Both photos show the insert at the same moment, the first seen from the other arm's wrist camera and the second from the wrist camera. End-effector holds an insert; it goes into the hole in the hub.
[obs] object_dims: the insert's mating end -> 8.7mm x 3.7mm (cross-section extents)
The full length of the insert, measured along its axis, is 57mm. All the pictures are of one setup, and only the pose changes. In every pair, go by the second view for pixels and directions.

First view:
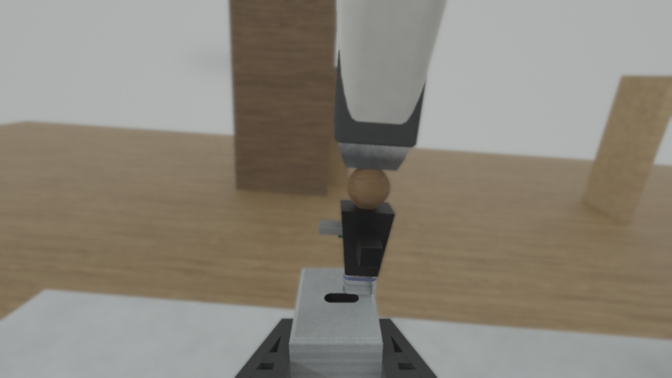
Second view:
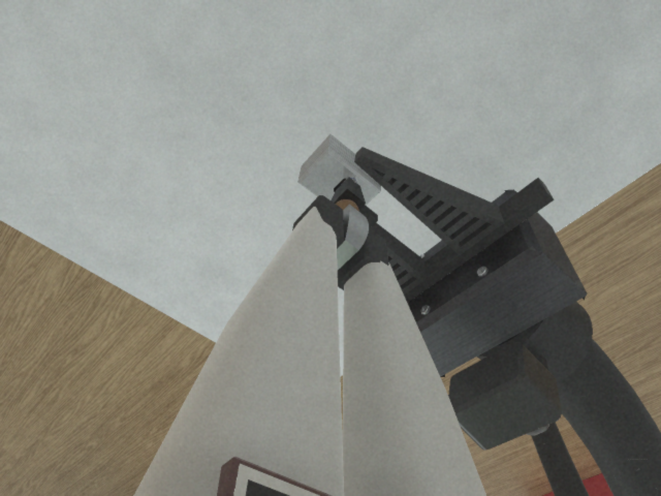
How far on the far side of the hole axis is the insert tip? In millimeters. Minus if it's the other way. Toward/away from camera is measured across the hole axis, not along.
-3.5
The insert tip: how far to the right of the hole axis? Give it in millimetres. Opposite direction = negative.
2.7
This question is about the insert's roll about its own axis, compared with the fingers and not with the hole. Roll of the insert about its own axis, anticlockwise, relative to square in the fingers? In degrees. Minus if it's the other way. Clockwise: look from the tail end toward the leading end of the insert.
0
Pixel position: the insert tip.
(348, 182)
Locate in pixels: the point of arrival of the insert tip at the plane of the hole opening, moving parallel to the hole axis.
(348, 179)

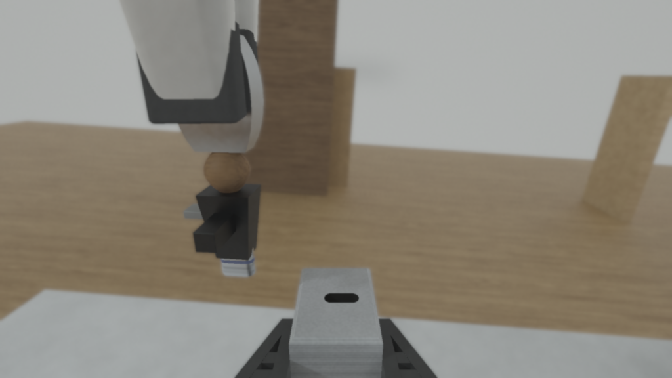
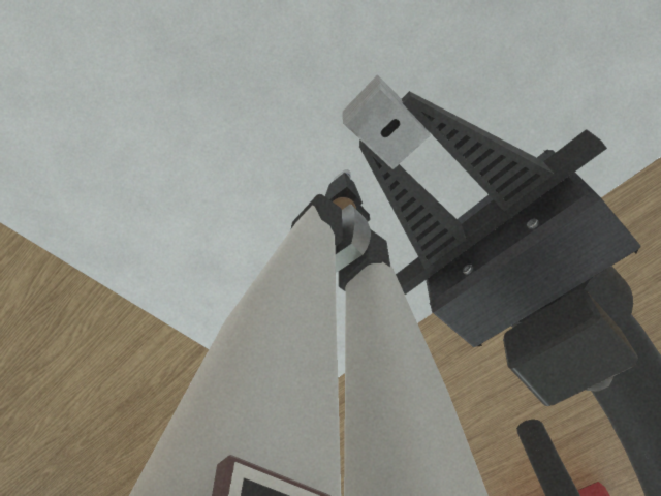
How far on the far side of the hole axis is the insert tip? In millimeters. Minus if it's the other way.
15.0
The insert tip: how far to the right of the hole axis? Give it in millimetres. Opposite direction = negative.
-22.3
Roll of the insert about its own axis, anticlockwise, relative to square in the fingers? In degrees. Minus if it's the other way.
-10
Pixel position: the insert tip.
(341, 176)
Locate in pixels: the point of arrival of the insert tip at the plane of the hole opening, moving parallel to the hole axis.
(341, 169)

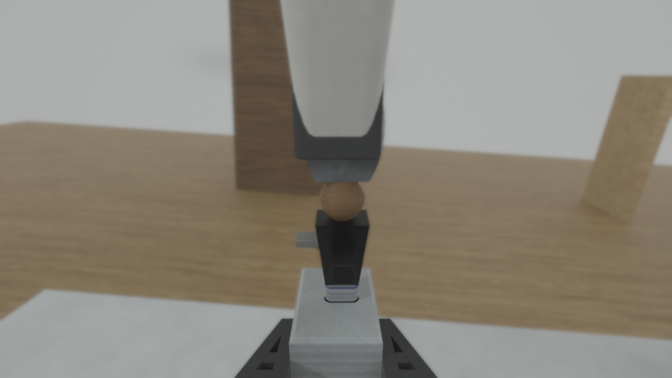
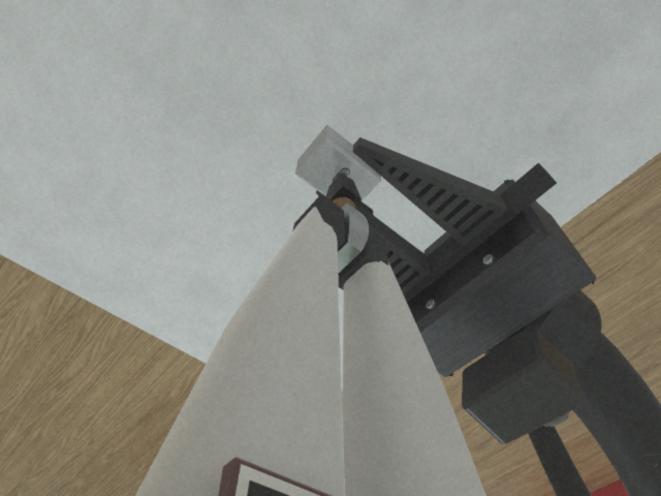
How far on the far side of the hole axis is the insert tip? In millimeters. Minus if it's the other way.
0.0
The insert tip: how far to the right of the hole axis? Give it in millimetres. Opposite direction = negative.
0.0
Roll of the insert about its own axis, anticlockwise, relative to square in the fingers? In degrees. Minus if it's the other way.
0
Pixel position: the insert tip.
(341, 176)
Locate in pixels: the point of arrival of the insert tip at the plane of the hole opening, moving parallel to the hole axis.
(341, 176)
